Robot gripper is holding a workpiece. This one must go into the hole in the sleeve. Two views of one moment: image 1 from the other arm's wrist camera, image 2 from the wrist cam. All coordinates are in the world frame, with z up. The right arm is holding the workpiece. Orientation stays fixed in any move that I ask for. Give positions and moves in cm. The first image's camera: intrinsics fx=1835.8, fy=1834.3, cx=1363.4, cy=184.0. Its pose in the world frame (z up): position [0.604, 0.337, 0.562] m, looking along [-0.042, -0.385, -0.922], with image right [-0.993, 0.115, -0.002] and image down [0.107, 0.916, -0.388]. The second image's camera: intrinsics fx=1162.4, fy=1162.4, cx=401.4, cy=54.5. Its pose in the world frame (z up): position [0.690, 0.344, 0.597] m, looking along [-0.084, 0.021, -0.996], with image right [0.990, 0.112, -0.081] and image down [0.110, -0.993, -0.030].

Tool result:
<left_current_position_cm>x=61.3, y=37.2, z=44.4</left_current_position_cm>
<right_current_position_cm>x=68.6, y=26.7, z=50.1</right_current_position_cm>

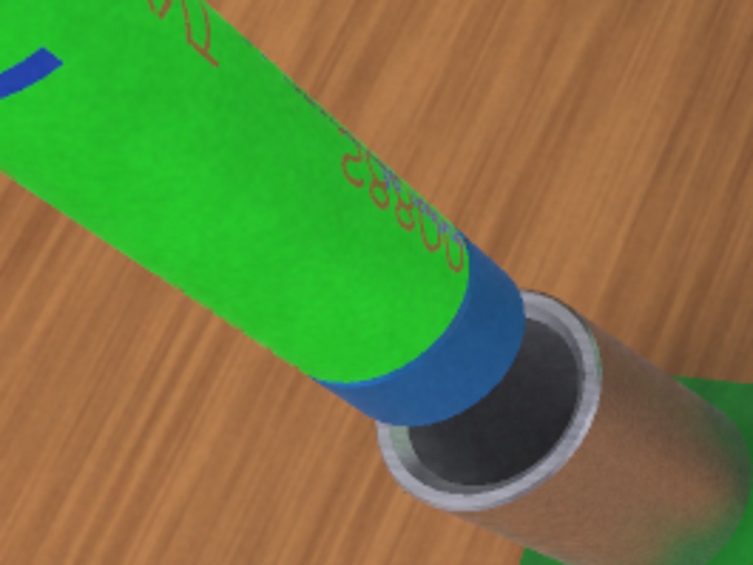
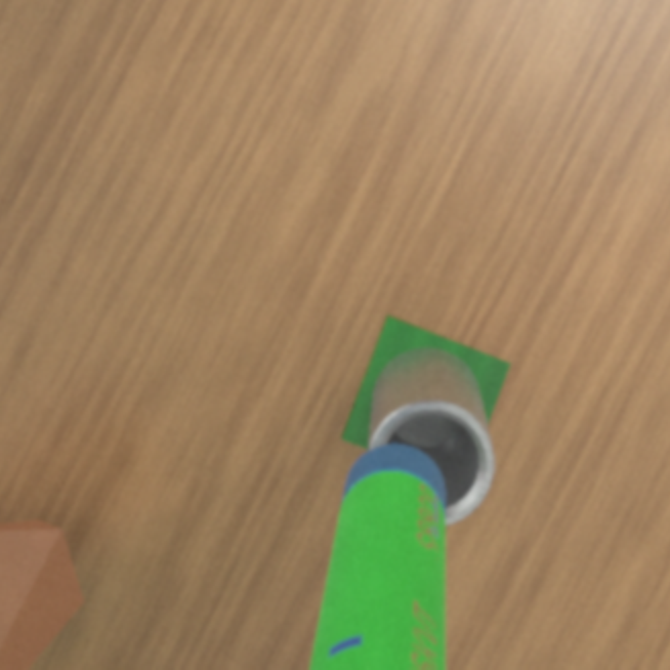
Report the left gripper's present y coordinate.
37.2
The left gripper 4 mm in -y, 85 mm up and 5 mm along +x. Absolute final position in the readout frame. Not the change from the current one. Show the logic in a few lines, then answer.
Now at x=61.3, y=37.2, z=44.4
Move by x=0.5, y=-0.4, z=8.5
x: 61.3 + 0.5 = 61.8
y: 37.2 - 0.4 = 36.8
z: 44.4 + 8.5 = 52.9
=> x=61.8, y=36.8, z=52.9
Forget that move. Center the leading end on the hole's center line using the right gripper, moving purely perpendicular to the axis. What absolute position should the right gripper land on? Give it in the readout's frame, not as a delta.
x=69.3, y=26.5, z=50.0
